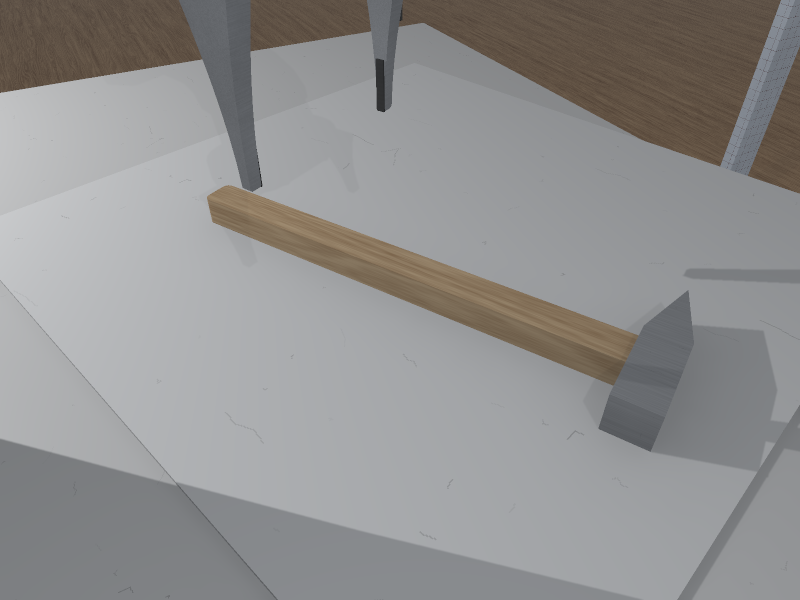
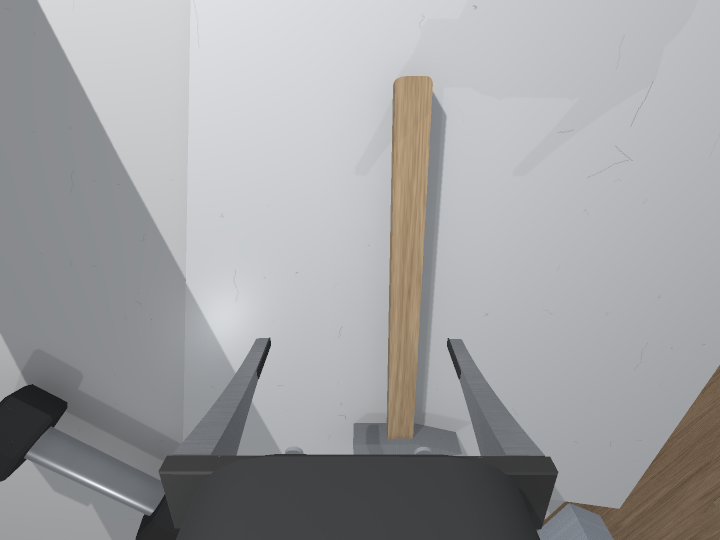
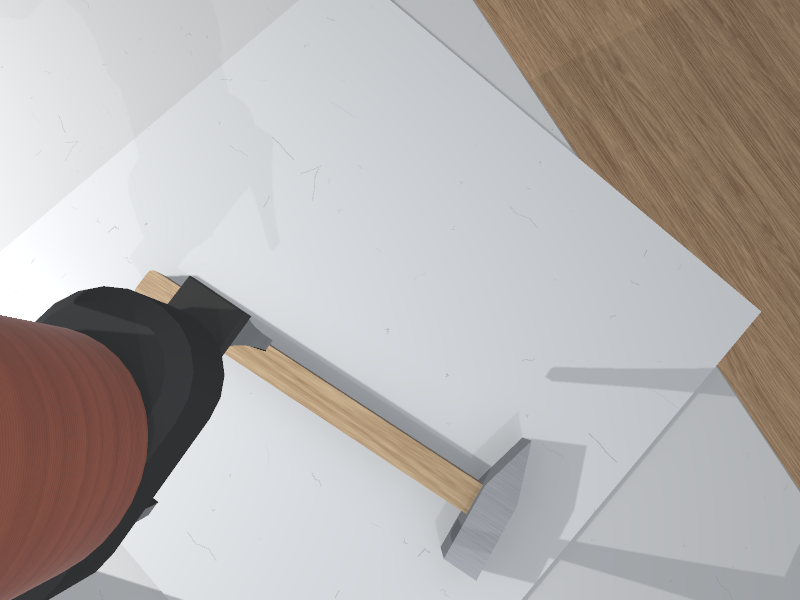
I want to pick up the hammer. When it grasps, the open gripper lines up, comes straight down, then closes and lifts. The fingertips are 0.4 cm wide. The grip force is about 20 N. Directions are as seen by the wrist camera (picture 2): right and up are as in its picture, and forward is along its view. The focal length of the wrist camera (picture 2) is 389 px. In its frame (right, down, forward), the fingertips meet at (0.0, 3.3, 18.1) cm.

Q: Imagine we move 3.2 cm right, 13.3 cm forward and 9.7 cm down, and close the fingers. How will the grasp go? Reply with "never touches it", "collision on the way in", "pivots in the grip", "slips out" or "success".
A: success

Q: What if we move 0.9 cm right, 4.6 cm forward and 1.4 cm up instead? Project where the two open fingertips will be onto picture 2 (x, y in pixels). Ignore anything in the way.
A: (304, 302) and (445, 303)

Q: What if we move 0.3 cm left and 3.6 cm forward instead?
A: (279, 329) and (426, 330)

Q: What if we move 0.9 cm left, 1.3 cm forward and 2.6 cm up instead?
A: (258, 284) and (422, 285)

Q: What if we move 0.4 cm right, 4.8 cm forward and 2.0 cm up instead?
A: (297, 292) and (436, 292)

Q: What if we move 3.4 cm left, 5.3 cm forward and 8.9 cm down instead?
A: (233, 473) and (370, 473)

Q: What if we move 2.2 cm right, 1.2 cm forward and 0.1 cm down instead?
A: (320, 338) and (485, 338)

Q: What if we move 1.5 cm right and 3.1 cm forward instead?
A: (312, 330) and (462, 331)
